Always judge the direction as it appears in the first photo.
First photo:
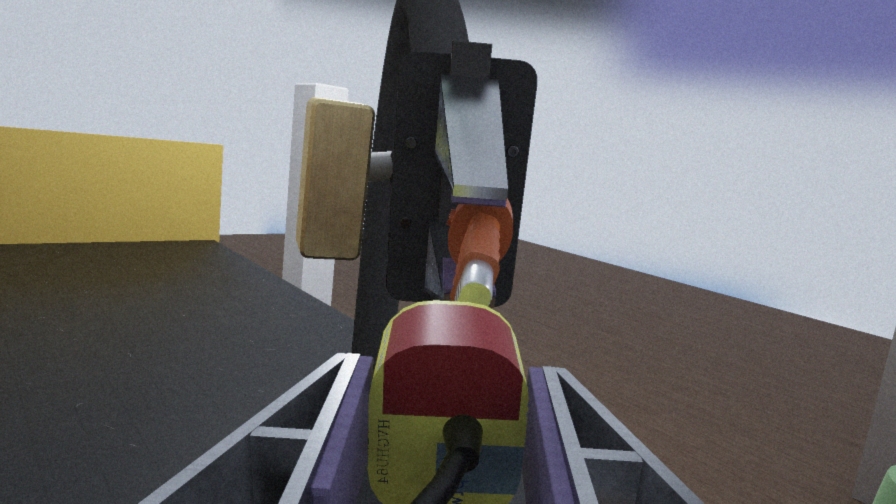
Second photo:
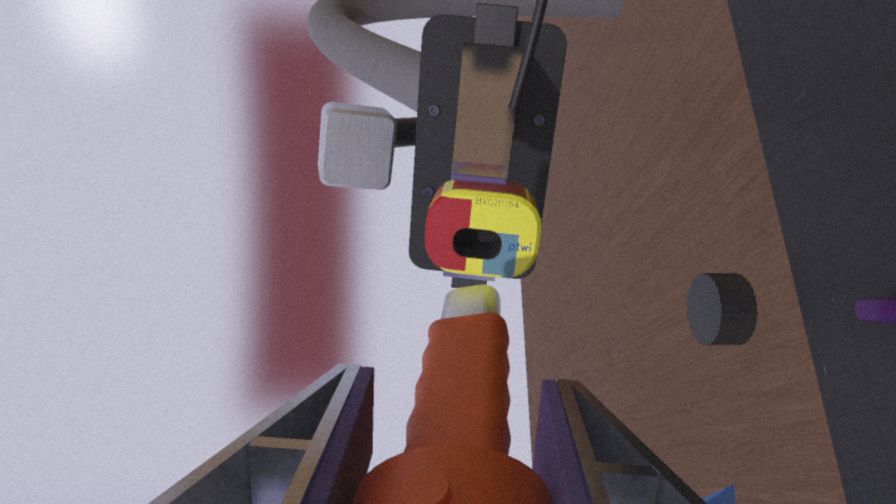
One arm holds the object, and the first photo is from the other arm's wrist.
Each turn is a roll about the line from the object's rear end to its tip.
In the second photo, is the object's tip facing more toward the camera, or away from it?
away
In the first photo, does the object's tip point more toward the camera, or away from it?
toward
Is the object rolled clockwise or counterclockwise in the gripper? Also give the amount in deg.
clockwise, 14.3 deg
